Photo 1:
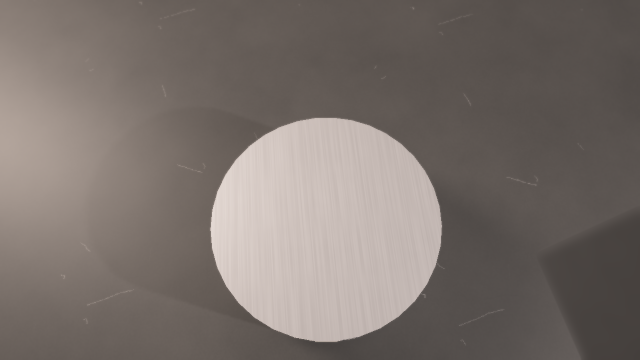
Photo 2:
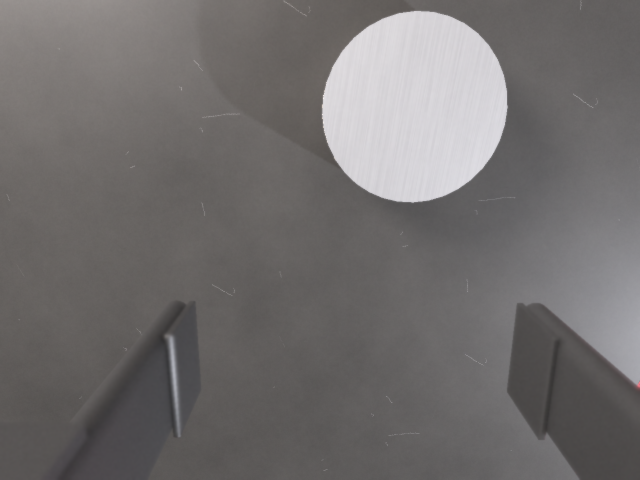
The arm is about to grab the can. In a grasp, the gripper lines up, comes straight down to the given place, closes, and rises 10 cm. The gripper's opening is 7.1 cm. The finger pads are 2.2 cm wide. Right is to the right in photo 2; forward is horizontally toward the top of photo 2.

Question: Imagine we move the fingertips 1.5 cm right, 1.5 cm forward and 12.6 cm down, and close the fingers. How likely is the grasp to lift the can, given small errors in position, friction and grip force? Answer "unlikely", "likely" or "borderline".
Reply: unlikely

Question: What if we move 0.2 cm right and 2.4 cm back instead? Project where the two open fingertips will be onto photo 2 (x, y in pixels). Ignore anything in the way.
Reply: (215, 436) and (511, 438)

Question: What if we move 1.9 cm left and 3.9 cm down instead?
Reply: (169, 286) and (401, 288)

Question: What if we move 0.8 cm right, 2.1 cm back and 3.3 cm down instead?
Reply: (258, 356) and (490, 358)

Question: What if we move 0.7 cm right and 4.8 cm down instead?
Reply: (255, 277) and (475, 278)

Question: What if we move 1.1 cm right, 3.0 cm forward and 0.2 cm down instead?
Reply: (241, 217) and (571, 218)

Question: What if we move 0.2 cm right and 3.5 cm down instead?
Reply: (235, 290) and (473, 292)

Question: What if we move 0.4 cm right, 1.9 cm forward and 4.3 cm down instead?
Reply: (244, 224) and (478, 225)
